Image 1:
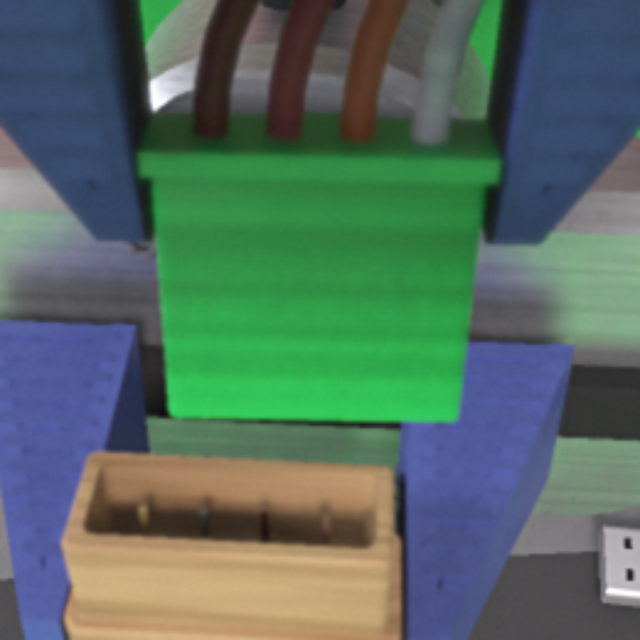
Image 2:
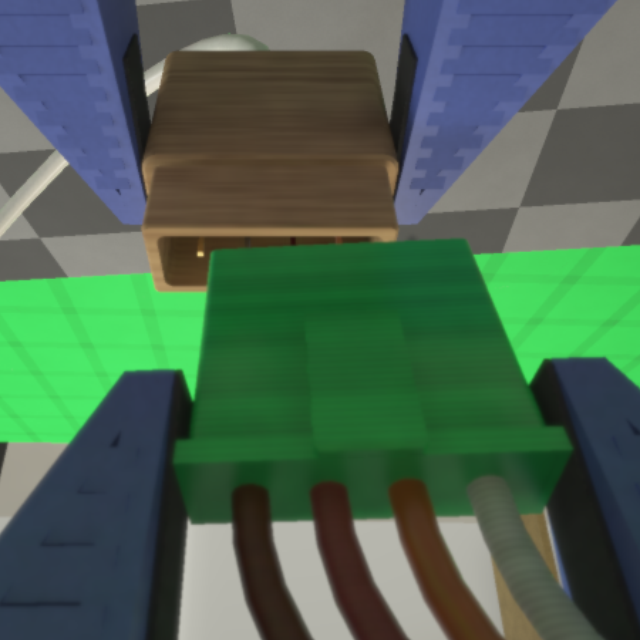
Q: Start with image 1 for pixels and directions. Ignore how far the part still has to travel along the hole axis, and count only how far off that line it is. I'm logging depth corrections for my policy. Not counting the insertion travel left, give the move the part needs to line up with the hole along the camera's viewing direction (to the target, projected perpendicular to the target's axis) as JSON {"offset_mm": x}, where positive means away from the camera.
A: {"offset_mm": -6.1}
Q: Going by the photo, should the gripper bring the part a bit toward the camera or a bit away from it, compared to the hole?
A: A bit toward the camera, 6.1 mm.
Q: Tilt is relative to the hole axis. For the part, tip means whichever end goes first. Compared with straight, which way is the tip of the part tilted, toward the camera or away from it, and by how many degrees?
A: Toward the camera, 8°
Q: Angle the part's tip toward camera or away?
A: away
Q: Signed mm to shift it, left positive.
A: 8.1 mm
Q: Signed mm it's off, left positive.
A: -8.1 mm
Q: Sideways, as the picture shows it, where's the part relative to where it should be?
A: Too far right
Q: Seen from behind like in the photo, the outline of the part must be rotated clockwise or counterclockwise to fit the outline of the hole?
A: clockwise
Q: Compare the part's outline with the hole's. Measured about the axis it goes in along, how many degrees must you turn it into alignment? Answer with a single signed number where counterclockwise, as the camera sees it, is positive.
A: -3 degrees
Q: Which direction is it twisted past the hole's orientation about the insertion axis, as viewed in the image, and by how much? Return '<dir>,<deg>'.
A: counterclockwise,3
